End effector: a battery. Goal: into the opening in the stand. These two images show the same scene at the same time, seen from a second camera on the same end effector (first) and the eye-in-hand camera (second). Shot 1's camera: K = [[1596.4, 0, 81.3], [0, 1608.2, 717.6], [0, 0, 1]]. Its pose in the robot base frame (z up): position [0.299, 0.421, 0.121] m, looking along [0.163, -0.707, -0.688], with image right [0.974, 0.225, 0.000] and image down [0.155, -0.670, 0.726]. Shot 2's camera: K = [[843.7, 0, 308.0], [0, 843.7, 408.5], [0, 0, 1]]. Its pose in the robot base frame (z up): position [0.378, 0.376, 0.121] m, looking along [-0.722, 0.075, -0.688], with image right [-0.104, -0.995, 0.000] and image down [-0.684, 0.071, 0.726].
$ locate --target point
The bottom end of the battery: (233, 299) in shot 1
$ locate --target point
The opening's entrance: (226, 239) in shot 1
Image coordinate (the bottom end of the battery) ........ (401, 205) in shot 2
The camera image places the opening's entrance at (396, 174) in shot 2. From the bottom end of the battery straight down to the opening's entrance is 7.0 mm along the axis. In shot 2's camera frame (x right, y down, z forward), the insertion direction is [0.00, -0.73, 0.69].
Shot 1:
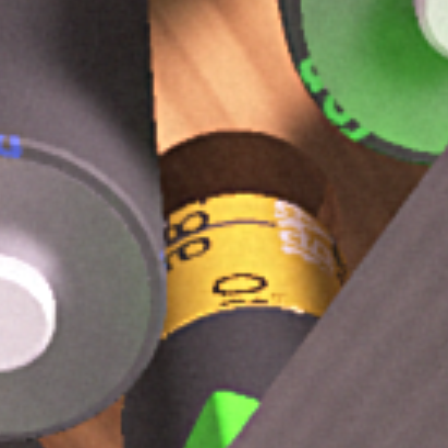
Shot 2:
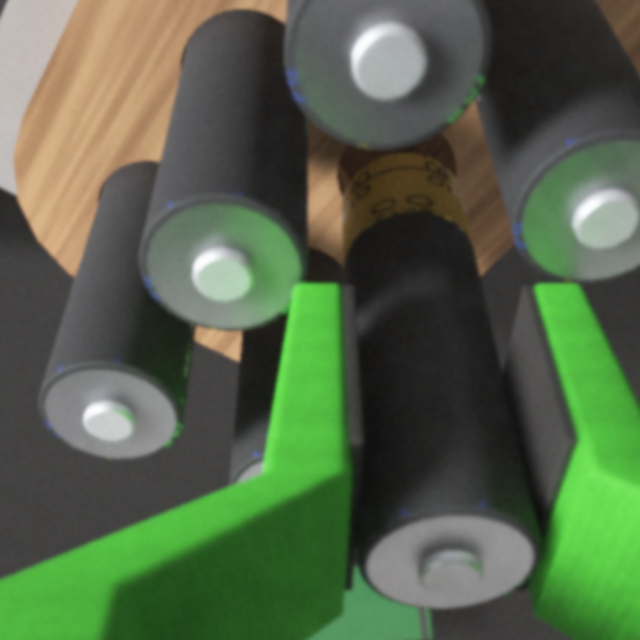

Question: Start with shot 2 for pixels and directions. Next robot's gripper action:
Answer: It's lined up and straight, so slide it straight in.
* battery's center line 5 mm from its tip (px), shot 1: (239, 345)
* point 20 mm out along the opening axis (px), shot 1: (248, 426)
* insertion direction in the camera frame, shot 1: [0.00, -0.73, 0.69]
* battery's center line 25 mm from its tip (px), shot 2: (420, 348)
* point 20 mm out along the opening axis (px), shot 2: (409, 273)
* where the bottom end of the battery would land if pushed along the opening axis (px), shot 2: (396, 174)
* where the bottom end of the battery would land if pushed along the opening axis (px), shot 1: (226, 239)
